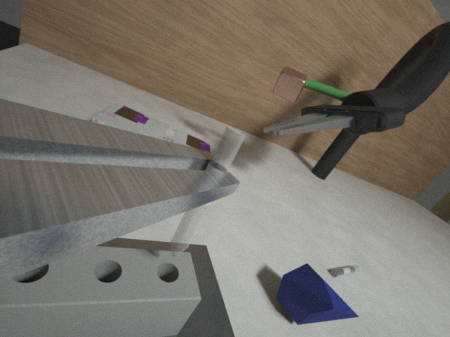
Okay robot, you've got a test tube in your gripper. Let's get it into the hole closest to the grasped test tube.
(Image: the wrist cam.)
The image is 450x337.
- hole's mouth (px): (168, 272)
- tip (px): (173, 255)
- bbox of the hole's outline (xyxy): [156, 262, 178, 282]
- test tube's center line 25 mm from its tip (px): (193, 216)
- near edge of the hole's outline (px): (163, 280)
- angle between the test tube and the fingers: 93°
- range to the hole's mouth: 13.8 cm
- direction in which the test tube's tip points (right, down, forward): [-0.44, 0.85, 0.29]
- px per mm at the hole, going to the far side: 1.6
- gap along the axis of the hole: 11.4 mm
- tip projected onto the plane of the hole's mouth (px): (165, 269)
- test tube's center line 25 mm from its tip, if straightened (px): (193, 219)
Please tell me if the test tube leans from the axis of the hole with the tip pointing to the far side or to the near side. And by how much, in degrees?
near side, 5°
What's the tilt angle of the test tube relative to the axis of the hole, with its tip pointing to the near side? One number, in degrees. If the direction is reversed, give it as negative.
5
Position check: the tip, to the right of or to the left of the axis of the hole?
left
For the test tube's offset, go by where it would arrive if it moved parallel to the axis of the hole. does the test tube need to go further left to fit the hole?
no
